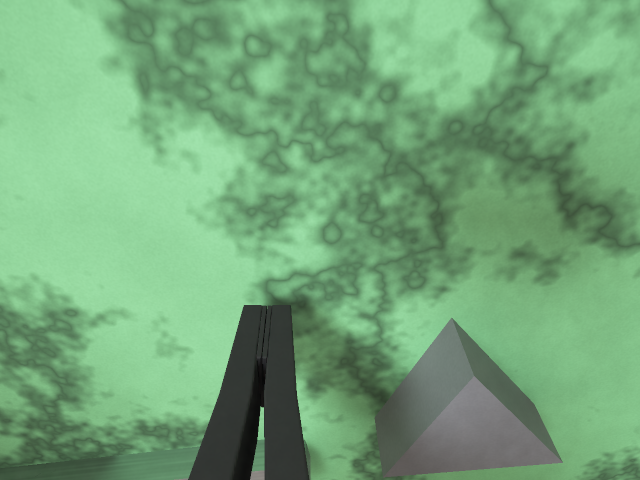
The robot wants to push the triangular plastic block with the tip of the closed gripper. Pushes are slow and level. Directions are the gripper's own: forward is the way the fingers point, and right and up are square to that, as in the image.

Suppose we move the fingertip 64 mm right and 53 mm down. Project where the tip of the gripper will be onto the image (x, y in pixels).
(462, 438)

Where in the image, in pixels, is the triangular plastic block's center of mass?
(462, 411)

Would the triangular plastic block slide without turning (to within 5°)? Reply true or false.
false
